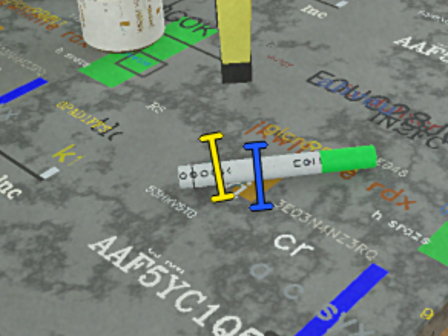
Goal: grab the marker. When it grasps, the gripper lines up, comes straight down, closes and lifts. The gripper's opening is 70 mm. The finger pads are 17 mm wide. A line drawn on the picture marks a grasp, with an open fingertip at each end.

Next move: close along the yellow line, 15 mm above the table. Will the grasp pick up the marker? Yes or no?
No
